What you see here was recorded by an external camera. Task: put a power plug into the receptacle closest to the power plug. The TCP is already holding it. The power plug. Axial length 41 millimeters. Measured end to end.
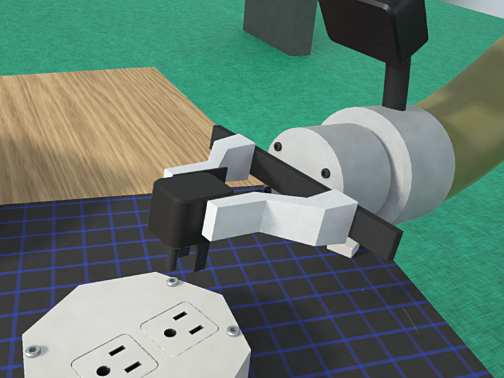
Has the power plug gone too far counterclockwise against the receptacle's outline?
No
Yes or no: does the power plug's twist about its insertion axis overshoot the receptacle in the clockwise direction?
Yes
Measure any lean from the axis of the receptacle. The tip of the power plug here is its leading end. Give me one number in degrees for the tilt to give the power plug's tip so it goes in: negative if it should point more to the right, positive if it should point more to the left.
-7°
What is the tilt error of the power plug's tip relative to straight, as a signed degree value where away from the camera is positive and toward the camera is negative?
-4°
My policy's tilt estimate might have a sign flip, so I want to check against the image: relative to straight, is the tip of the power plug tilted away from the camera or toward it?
The tip is tilted toward the camera.
